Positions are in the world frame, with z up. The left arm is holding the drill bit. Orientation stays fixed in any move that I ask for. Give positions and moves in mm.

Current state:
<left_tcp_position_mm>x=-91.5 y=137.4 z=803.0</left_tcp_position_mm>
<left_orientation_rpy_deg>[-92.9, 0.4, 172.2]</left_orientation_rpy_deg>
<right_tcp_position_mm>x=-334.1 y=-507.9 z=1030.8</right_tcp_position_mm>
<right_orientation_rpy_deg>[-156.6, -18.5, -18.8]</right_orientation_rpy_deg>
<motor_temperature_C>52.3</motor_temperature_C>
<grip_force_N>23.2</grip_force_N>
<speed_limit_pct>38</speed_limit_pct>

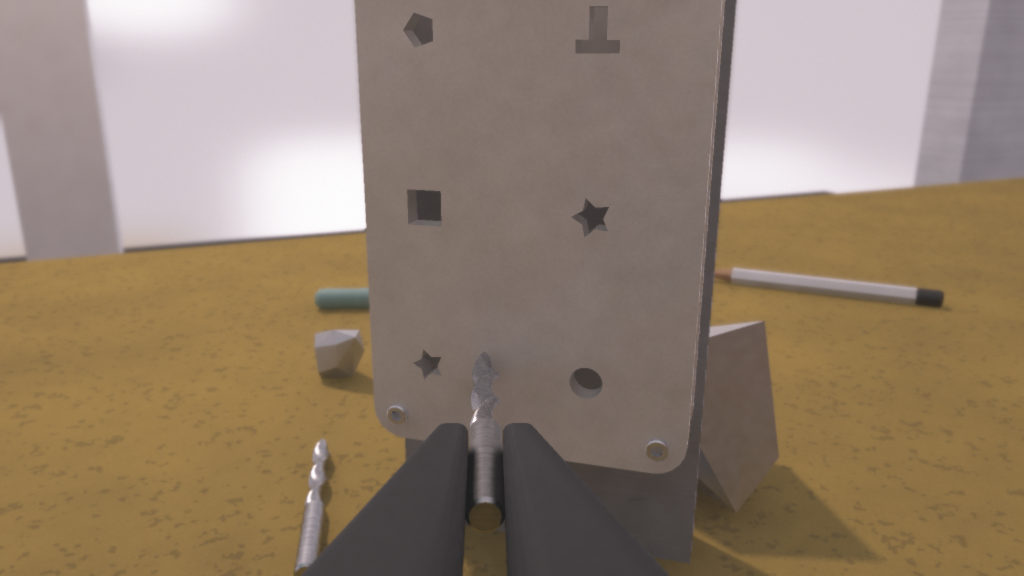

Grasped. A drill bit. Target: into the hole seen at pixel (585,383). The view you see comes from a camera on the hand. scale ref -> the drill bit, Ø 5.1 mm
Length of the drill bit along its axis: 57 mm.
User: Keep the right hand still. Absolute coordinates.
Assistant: x=-334.1 y=-507.9 z=1030.8
